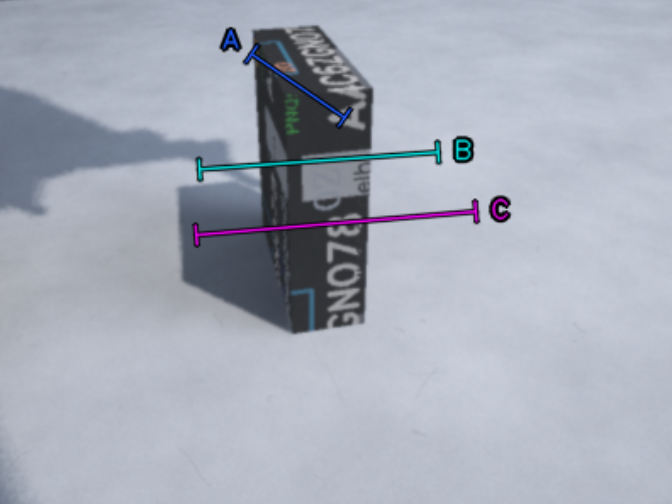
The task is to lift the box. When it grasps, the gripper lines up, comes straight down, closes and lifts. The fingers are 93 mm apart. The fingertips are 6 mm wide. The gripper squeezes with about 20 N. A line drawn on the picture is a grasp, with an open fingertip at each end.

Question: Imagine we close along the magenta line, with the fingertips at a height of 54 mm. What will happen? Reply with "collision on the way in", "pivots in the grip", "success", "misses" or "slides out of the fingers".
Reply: misses
